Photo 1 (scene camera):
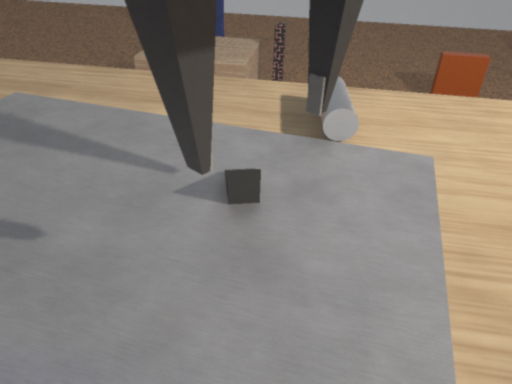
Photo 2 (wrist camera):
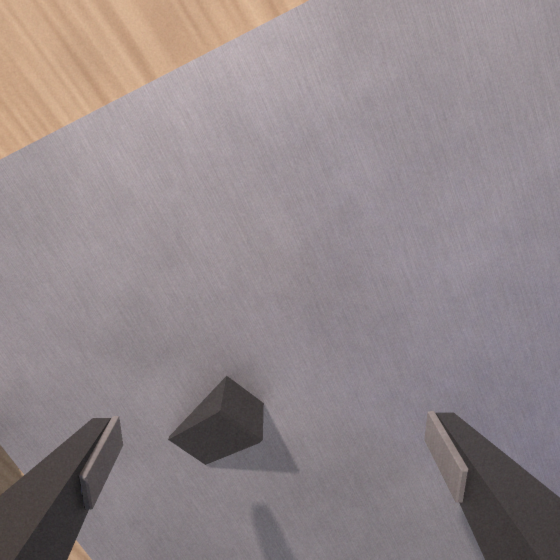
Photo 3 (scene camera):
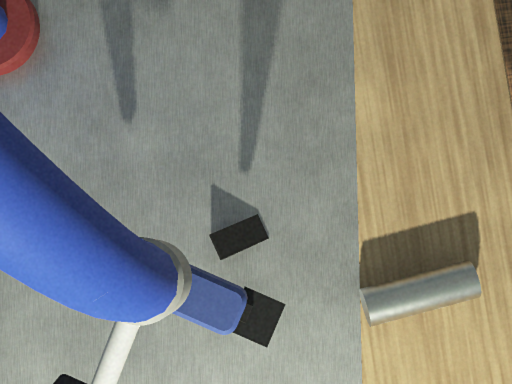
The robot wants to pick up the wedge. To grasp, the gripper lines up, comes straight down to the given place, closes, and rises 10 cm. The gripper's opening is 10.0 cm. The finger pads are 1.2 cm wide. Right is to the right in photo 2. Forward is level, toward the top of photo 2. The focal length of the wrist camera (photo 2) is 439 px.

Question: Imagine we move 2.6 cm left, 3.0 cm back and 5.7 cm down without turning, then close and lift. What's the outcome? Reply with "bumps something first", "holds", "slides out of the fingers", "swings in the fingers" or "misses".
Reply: slides out of the fingers
